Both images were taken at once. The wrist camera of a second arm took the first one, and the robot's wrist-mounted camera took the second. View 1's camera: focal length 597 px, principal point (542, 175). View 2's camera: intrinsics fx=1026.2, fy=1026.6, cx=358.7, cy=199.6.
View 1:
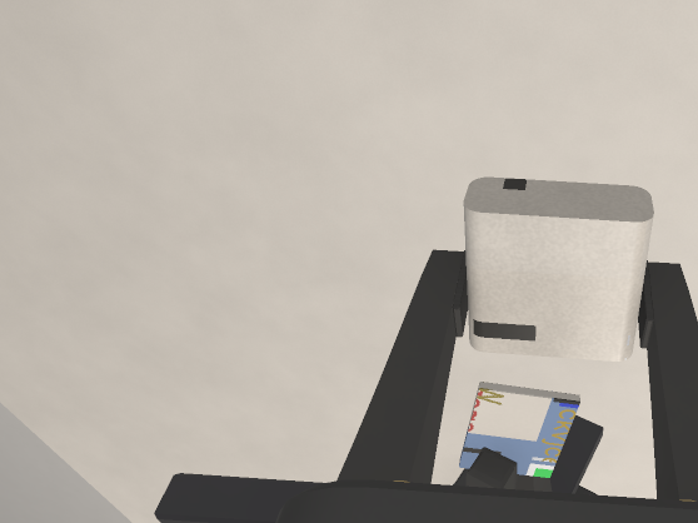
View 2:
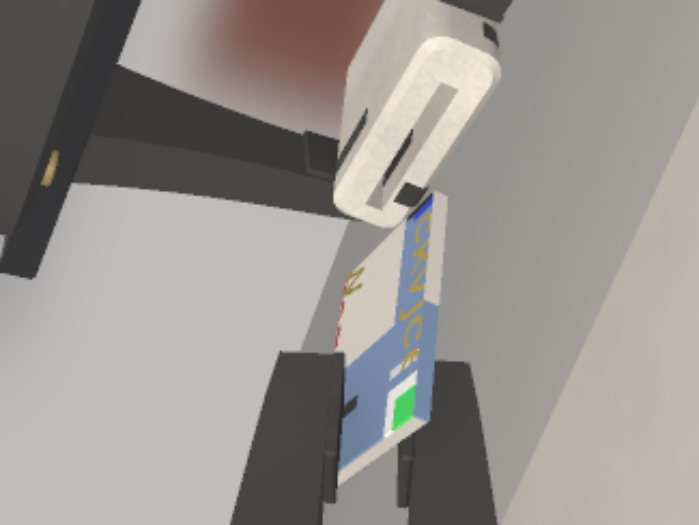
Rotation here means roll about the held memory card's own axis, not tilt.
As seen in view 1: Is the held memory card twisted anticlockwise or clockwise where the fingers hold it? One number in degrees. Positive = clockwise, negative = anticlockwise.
-27
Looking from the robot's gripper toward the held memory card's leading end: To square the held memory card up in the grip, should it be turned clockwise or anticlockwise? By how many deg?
anticlockwise, 27°
